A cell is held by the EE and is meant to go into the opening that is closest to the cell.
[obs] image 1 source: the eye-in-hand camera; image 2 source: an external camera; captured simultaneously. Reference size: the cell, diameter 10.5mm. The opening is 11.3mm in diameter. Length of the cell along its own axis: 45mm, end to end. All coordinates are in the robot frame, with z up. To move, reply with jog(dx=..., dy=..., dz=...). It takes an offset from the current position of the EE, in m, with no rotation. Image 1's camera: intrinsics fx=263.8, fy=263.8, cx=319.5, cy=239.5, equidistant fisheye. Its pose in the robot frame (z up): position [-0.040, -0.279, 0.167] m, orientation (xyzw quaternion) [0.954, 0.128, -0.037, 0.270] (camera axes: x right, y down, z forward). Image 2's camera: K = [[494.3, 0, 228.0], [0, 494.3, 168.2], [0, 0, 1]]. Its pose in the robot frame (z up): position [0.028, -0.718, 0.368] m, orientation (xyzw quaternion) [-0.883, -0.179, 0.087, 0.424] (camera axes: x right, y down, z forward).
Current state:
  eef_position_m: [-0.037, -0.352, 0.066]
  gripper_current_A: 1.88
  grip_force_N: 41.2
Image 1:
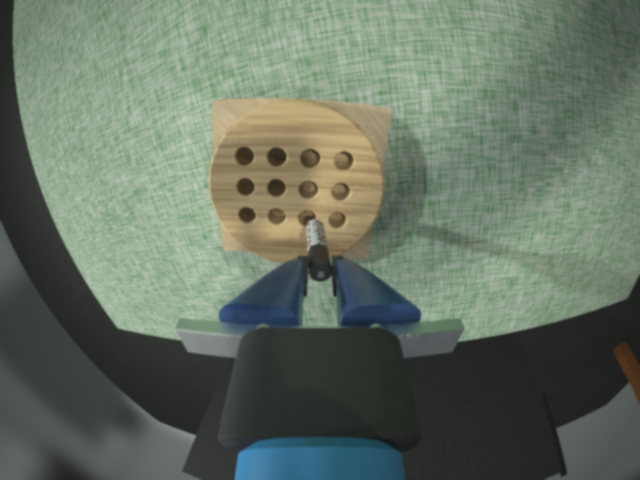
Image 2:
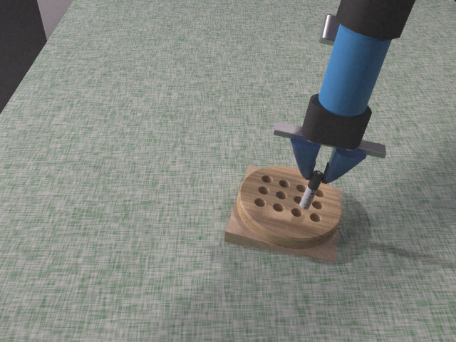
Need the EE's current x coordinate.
-0.037
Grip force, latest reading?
41.2 N
